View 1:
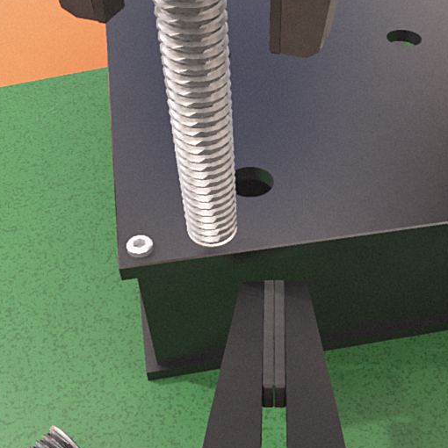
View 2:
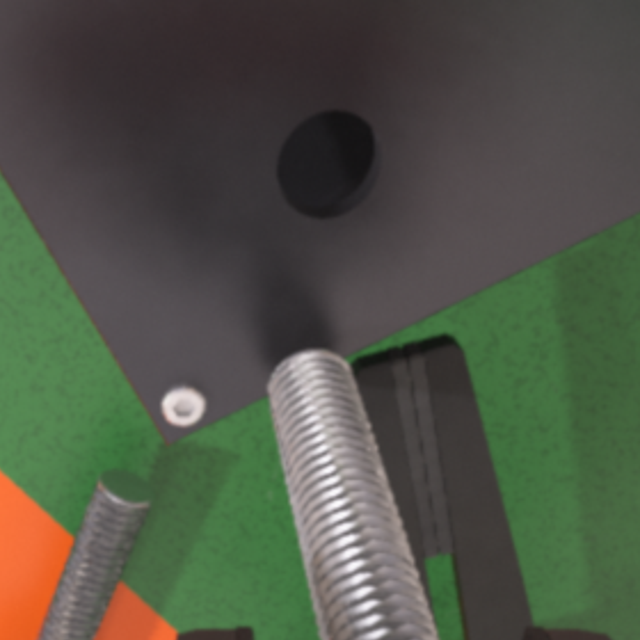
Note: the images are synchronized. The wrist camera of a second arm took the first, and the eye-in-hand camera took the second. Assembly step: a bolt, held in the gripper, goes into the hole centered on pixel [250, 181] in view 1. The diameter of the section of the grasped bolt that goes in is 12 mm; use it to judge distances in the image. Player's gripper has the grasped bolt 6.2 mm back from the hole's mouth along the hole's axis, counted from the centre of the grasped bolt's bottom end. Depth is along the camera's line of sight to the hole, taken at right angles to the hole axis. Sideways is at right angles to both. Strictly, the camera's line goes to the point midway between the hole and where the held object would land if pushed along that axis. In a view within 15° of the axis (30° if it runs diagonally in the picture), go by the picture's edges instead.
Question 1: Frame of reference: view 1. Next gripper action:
Swing the bolt's rear end 5° further from the camera, pivoting on its tip. Move the bolt 10.1 mm to the right and 25.0 mm further from the camera. Then slide it straight in.
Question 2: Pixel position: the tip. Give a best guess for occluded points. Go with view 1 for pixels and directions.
[212, 229]
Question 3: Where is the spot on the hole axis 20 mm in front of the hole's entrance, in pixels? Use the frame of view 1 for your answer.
[249, 117]
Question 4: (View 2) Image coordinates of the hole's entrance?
[328, 166]
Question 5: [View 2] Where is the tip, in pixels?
[309, 385]
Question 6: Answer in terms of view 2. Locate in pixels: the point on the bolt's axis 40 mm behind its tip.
[362, 579]
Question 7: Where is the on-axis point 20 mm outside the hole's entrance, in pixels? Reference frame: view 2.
[355, 224]
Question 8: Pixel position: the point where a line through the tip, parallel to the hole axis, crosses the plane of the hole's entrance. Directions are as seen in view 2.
[303, 364]
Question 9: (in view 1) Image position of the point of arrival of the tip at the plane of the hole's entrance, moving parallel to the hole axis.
[214, 248]
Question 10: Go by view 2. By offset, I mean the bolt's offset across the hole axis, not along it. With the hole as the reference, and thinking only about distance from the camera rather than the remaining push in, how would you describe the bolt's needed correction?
Closer to the camera
